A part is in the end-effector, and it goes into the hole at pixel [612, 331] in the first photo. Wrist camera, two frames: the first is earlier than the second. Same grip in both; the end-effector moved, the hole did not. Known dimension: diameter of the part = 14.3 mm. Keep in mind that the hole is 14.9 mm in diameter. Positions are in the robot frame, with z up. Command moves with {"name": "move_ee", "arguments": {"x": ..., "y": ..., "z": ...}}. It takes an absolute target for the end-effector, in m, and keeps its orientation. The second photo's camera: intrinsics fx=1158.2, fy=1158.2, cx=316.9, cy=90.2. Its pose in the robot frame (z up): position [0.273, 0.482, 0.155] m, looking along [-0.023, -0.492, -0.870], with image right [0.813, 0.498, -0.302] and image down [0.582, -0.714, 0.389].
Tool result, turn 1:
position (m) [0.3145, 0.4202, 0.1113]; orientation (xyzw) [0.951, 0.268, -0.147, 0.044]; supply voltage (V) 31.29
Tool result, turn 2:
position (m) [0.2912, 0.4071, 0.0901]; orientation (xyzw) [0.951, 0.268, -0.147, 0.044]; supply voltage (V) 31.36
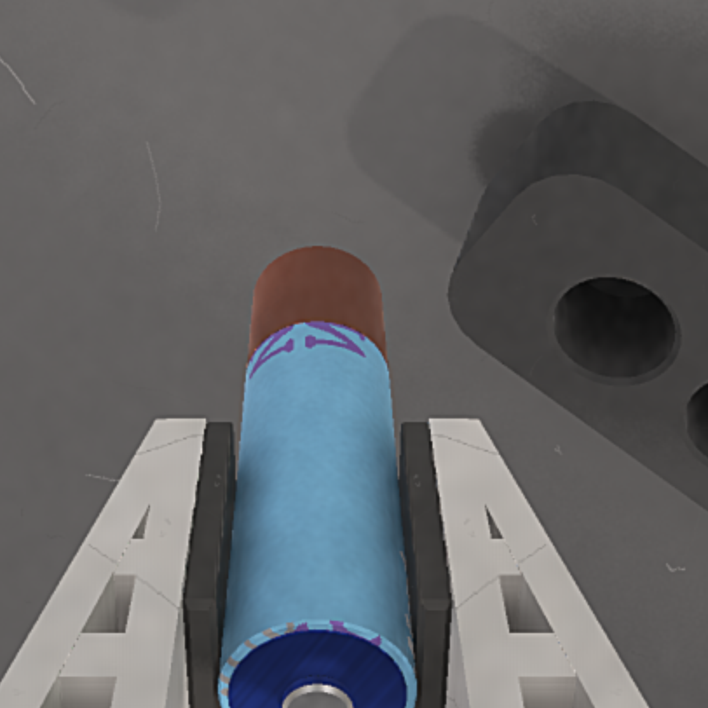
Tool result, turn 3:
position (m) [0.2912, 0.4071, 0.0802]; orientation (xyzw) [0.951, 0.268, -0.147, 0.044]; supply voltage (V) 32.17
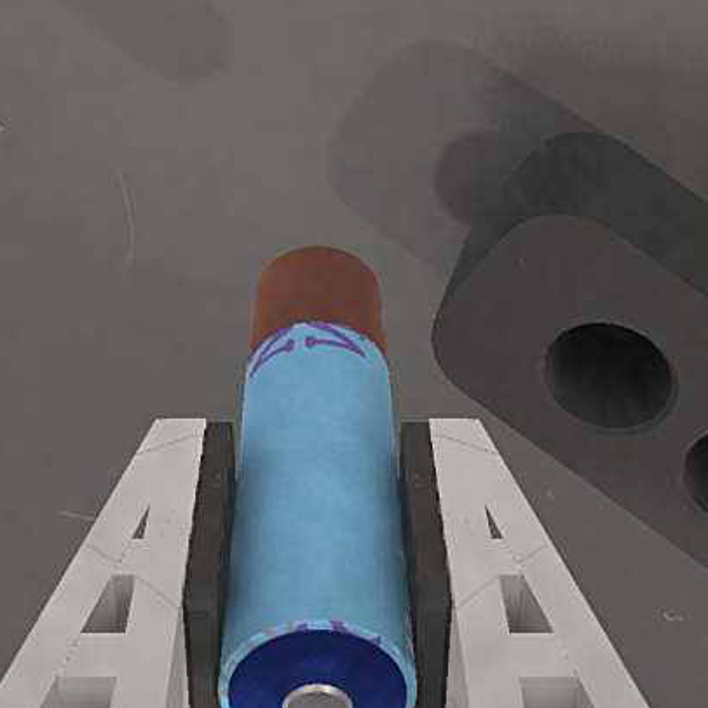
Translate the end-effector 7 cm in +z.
{"name": "move_ee", "arguments": {"x": 0.2912, "y": 0.4071, "z": 0.1502}}

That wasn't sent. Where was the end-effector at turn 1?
[0.3145, 0.4202, 0.1113]
